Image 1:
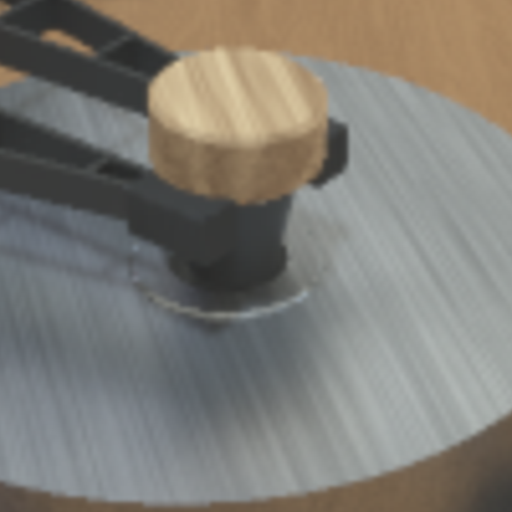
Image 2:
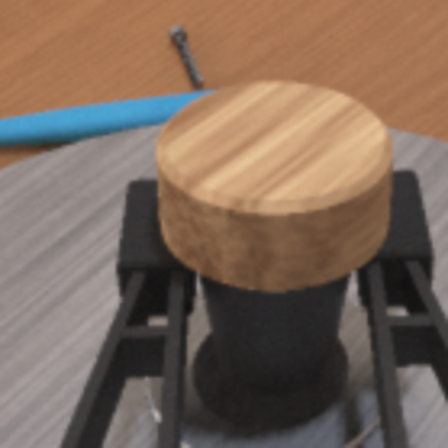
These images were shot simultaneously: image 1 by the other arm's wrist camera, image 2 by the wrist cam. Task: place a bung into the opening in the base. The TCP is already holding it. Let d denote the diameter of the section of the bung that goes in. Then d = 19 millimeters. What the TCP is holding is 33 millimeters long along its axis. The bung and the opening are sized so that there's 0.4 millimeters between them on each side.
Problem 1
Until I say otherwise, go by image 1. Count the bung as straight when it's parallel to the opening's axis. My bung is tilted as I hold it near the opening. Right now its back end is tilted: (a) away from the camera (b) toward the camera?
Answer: b
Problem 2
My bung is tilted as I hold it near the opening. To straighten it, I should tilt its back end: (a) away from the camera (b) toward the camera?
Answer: a
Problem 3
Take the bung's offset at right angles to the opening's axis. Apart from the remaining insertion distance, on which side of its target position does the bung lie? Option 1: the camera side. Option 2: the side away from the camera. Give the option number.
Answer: 1
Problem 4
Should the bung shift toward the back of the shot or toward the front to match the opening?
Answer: Toward the back
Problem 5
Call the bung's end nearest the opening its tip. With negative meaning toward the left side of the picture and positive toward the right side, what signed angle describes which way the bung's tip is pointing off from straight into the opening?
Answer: -2°
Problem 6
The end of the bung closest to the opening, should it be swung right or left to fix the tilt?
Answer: It should be swung right.
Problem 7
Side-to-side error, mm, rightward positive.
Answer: 1 mm
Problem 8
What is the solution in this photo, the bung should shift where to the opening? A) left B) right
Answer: A
